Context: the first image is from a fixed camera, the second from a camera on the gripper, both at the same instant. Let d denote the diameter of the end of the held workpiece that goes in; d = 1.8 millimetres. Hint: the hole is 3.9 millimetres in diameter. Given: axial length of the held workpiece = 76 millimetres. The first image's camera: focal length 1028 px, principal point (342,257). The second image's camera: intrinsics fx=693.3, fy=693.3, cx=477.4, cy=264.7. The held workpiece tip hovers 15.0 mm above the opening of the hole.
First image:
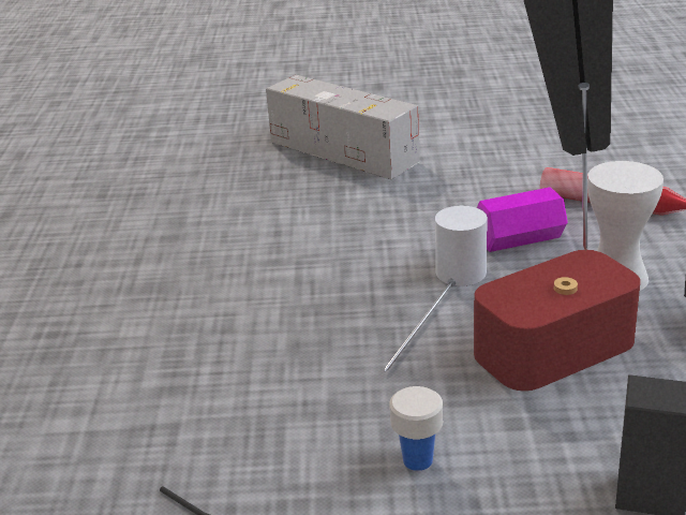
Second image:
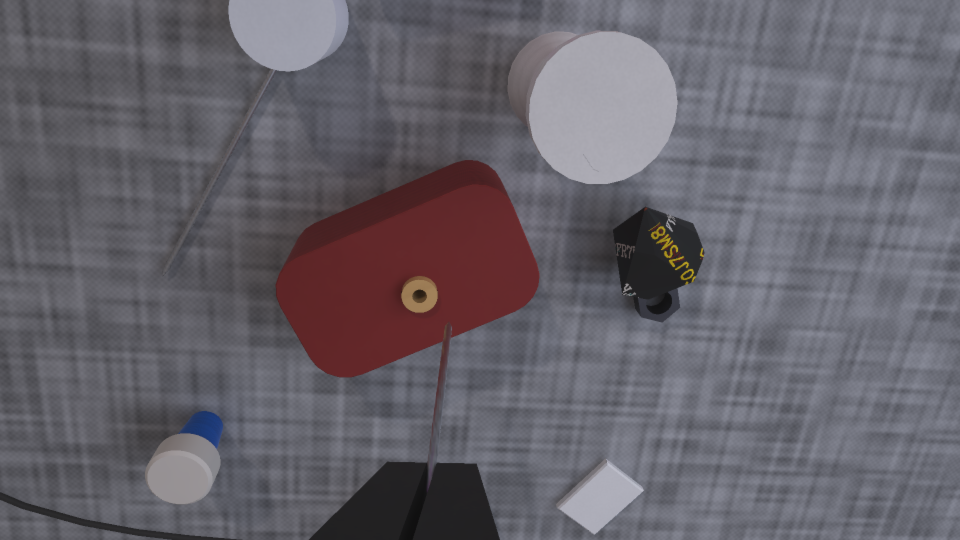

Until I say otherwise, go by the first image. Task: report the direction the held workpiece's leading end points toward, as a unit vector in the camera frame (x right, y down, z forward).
[0.15, 0.78, 0.60]
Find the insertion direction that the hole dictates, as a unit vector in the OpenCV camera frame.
[0.06, 0.86, 0.51]
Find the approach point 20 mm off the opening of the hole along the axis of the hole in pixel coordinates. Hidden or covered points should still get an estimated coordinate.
(568,241)
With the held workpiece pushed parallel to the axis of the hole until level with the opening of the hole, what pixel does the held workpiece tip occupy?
(583,282)
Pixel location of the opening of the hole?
(565,283)
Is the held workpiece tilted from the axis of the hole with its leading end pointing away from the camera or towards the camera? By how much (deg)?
away, 8 deg
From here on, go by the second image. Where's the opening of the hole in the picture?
(419,296)
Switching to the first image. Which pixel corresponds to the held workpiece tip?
(585,251)
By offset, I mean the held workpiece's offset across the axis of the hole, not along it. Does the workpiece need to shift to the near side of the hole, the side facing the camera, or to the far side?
near
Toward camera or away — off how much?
1.7 mm away from the camera.
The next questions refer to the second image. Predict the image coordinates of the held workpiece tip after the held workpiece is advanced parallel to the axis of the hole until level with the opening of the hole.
(446,298)
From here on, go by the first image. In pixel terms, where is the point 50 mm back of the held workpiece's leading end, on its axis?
(584,146)
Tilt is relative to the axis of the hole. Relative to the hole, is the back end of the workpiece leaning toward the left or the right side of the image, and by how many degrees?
Toward the left side, 4 degrees
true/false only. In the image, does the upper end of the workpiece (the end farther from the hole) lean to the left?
true
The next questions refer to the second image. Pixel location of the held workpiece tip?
(449,321)
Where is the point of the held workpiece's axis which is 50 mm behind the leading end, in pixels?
(431,465)
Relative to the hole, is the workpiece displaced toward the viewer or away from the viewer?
Away from the viewer
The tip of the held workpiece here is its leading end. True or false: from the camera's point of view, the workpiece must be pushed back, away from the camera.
False
